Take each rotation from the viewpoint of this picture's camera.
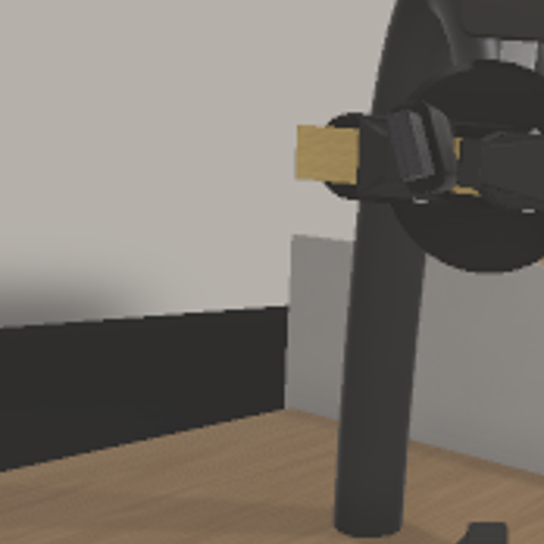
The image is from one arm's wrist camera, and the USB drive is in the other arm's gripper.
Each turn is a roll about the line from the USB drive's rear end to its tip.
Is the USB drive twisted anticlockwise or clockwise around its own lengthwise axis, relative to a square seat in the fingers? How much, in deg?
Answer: Anticlockwise, 18 degrees
